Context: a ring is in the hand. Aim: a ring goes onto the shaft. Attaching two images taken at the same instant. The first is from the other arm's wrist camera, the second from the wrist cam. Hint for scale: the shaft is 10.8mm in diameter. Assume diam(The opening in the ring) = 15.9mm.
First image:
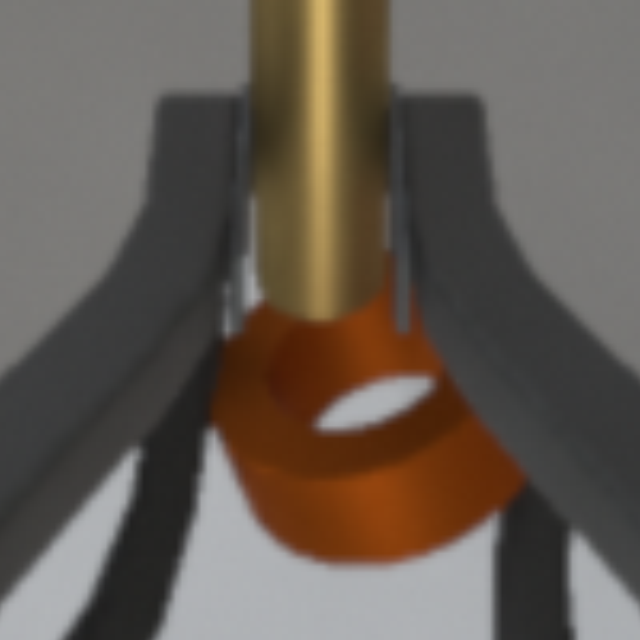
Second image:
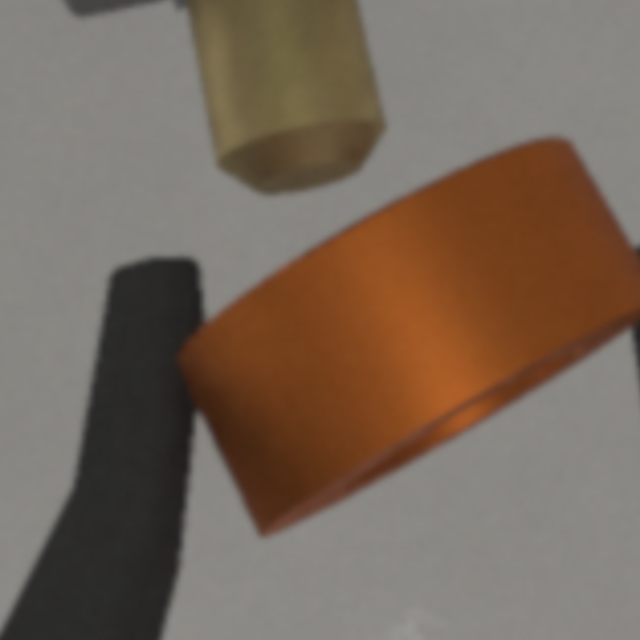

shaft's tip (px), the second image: [308, 178]
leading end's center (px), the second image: [376, 251]
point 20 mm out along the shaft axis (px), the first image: [319, 465]
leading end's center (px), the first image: [357, 356]

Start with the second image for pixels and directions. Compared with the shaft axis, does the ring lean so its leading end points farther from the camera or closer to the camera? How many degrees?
closer, 1°

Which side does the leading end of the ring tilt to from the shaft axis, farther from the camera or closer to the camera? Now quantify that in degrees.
closer, 1°
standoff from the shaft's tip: 5.5 mm
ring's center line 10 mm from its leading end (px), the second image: [458, 404]
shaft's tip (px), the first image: [319, 293]
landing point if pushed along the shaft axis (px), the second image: [357, 161]
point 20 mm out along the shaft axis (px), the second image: [377, 518]
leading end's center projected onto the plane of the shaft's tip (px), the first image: [358, 307]

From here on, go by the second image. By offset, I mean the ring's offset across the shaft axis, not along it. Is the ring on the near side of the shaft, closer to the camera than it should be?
Yes

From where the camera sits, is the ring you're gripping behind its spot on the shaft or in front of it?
In front

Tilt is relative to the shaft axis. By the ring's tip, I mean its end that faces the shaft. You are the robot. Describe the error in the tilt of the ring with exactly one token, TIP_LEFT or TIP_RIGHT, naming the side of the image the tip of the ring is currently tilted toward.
TIP_LEFT

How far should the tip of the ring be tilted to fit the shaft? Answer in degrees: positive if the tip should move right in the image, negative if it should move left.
+16°

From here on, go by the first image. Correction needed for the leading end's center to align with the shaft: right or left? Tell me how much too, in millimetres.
left, 3.2 mm

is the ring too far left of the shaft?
no
